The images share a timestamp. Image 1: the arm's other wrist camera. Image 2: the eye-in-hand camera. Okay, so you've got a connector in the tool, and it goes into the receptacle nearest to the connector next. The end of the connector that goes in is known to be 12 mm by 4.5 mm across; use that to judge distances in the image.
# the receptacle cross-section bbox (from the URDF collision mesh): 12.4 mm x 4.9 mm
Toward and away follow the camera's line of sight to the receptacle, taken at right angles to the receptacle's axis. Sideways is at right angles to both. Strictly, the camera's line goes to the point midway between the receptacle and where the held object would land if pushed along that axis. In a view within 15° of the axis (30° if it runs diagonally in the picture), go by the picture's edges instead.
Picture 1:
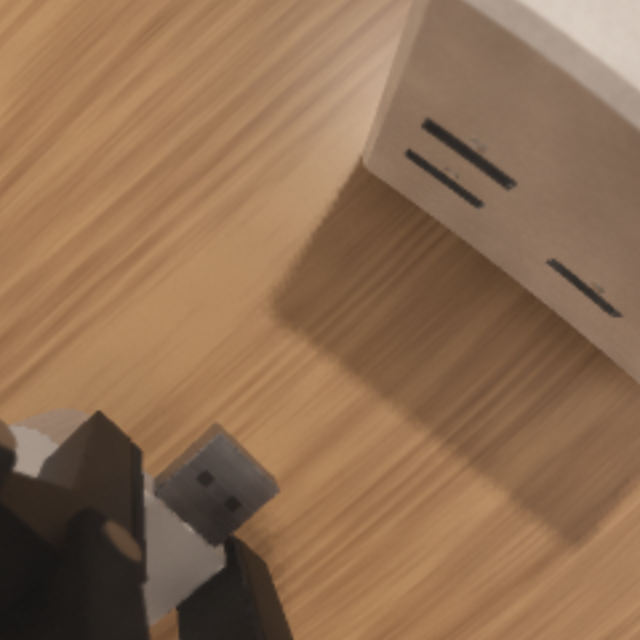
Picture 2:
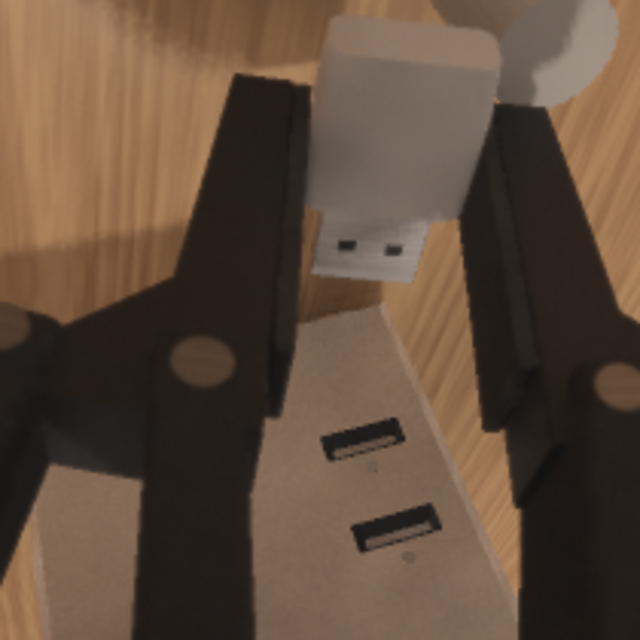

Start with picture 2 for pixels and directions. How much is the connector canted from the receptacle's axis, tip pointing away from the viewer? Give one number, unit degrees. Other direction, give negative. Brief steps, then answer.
If it were straight, the connector would be seen about 39° from end-on
It's seen about 43° from end-on
Its tail end leans 43 - 39 = 4° away from the viewer, so its tip points toward the viewer
So: -4
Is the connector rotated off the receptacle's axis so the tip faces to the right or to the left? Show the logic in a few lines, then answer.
Tip at (361, 266)
30 mm back along its center line: (410, 64)
If it were straight, that would be at (360, 72)
The difference has a component of 50.8 px to the right
At about 10.27 px/mm, that's 50.8 / 10.27 = 4.9 mm
Its tail end leans asin(4.9 / 30) = 9° that way, so its tip points to the left
So: Left
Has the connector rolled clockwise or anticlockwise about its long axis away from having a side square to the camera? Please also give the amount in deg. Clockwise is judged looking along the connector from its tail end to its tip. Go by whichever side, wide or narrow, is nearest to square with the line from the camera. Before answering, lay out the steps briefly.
Across its tip, its midline runs from (310, 261) to (412, 270)
Square to the camera, that would run from (312, 254) to (411, 277)
So it's rolled about 11° anticlockwise
So: 11° anticlockwise
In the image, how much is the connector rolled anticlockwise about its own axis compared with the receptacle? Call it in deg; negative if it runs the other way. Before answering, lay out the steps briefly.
Across its tip, its midline runs from (310, 261) to (412, 270)
Matched to the receptacle, that would run from (312, 272) to (409, 259)
So it's rolled about 18° clockwise
So: -18
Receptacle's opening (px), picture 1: (444, 179)
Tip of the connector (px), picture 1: (248, 455)
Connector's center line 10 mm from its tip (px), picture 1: (194, 505)
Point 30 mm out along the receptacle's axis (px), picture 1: (314, 366)
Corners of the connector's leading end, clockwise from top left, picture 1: (216, 420), (275, 477), (281, 491), (219, 432)
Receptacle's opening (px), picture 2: (362, 439)
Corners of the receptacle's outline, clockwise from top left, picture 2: (319, 436), (396, 416), (406, 441), (328, 462)
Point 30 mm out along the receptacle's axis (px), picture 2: (363, 334)
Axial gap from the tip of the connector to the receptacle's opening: 44.4 mm
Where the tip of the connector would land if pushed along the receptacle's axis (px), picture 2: (361, 439)
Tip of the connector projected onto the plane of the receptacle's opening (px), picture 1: (445, 180)
